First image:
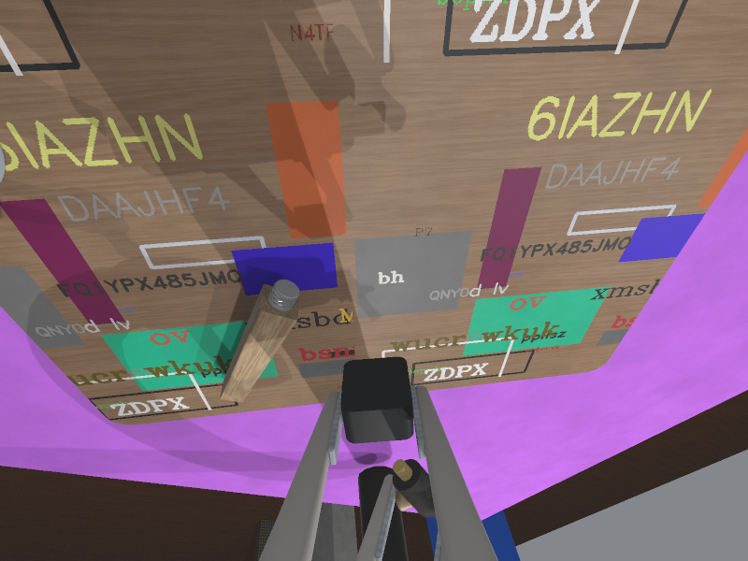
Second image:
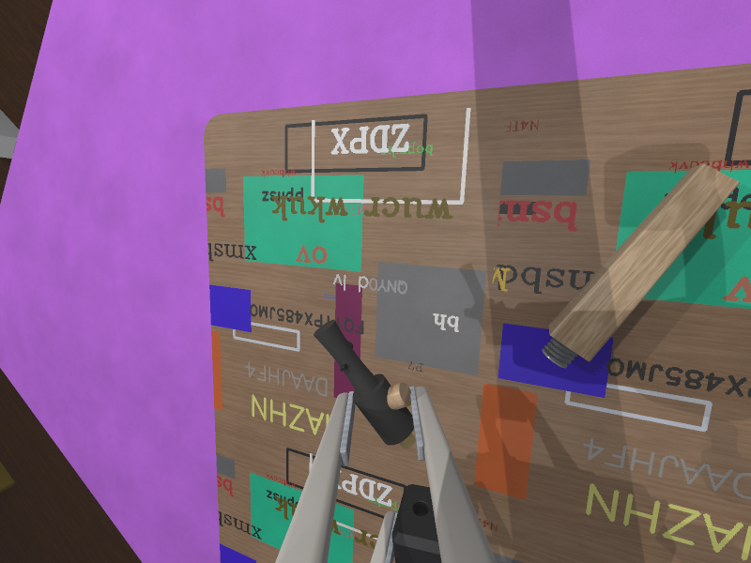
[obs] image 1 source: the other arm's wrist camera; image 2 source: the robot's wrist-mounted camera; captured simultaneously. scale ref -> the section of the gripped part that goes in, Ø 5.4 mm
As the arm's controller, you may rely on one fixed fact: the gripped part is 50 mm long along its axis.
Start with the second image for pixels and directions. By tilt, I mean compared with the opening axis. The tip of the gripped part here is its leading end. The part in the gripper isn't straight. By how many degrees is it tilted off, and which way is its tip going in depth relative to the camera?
7°, tip toward the camera
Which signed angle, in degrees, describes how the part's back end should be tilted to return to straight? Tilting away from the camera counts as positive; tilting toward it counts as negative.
-7°
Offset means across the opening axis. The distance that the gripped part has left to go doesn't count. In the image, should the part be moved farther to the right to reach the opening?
Yes
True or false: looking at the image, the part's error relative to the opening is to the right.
False
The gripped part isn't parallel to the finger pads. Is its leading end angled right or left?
Right
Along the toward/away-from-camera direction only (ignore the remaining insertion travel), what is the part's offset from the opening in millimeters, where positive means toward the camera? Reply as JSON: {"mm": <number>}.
{"mm": -2}
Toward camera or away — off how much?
2 mm away from the camera.
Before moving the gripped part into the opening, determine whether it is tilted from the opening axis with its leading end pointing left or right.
Right
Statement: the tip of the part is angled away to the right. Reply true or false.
true
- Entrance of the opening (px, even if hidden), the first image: [386, 414]
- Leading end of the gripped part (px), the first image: [398, 465]
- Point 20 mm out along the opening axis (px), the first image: [390, 454]
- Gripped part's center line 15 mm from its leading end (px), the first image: [417, 487]
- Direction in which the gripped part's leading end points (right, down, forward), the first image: [-0.54, -0.76, -0.37]
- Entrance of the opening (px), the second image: [420, 508]
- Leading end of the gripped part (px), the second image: [408, 442]
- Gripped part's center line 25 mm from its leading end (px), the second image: [368, 387]
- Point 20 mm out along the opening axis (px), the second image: [417, 467]
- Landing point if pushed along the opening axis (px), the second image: [414, 502]
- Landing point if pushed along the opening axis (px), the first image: [394, 410]
